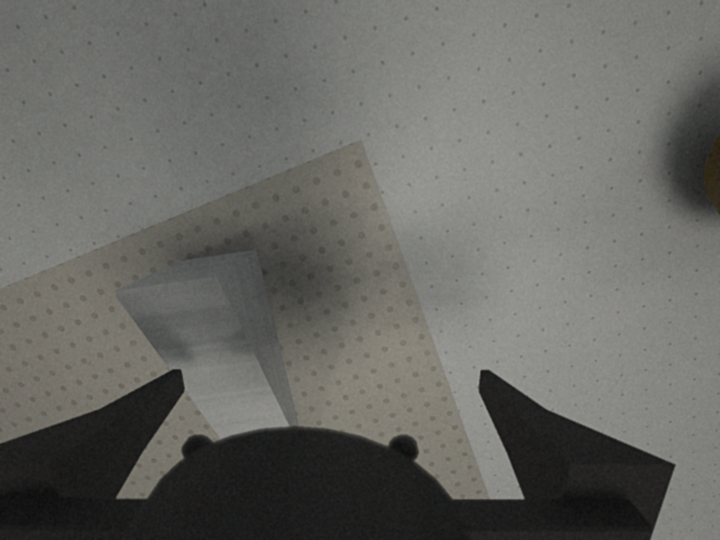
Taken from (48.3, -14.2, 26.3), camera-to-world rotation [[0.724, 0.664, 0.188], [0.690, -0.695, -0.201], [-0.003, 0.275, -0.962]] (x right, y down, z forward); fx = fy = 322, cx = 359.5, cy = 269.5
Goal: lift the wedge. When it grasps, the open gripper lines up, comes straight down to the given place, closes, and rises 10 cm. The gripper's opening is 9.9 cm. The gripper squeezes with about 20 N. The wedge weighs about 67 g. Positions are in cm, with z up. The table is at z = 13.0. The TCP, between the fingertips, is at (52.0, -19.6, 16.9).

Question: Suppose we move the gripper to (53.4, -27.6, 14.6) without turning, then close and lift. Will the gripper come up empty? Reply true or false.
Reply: true

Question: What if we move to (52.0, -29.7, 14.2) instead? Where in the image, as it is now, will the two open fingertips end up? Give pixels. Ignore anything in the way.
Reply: (91, 477) and (297, 477)

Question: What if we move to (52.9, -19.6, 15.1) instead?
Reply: (226, 364) and (477, 365)
